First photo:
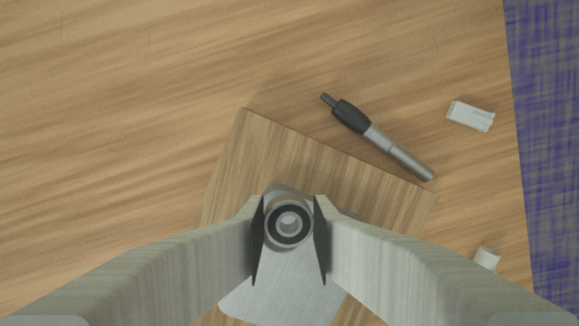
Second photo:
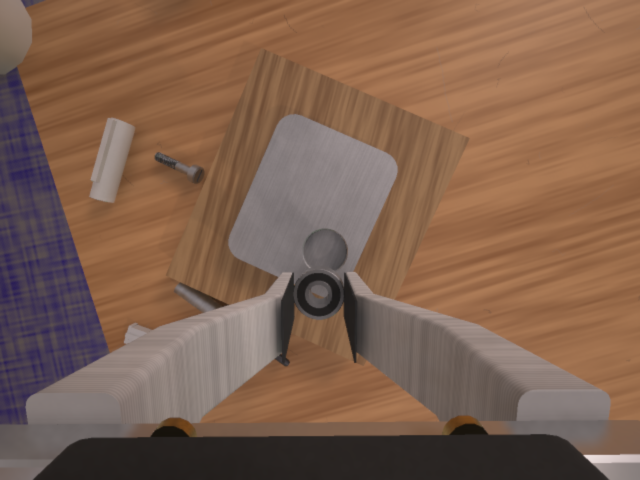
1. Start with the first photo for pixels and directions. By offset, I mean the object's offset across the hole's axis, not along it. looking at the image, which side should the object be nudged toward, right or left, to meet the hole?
left
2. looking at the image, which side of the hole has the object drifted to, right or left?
right
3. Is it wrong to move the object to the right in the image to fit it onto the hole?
Yes
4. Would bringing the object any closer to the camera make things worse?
Yes
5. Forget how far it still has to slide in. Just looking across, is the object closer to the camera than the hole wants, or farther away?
closer
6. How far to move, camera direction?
16.2 mm away from the camera.
